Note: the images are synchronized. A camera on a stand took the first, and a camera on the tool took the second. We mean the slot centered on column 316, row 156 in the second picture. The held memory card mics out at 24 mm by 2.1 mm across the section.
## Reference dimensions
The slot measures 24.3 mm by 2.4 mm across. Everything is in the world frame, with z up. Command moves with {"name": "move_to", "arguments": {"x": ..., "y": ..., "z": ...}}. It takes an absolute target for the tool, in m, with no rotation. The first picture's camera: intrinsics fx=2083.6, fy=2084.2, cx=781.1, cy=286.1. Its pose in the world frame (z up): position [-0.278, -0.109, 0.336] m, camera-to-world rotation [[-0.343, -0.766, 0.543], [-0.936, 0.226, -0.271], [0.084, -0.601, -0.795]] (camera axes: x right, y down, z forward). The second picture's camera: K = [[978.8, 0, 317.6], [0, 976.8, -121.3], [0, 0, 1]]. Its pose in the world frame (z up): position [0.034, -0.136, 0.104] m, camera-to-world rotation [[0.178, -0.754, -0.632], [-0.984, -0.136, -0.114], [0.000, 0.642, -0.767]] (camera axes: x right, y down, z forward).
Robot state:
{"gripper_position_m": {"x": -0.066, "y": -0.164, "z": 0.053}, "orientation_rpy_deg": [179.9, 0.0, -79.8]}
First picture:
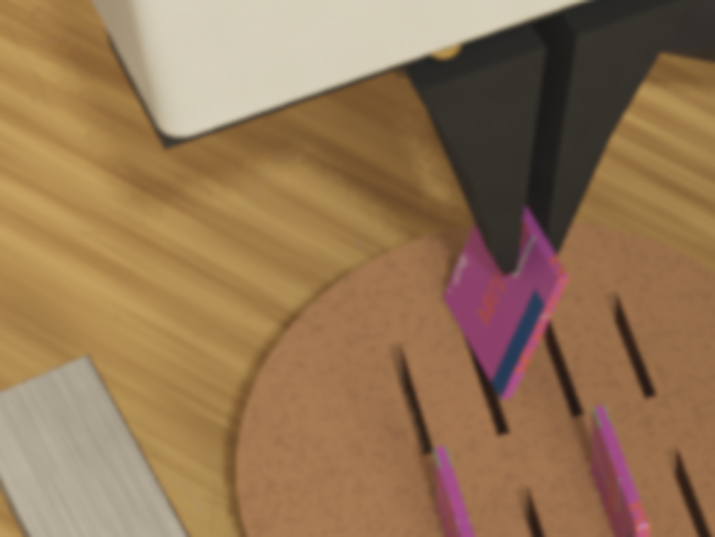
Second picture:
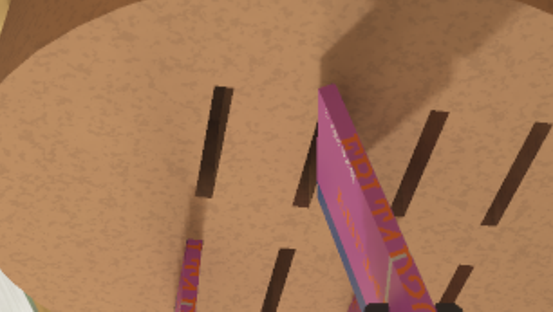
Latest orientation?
[179.9, 0.0, -79.8]
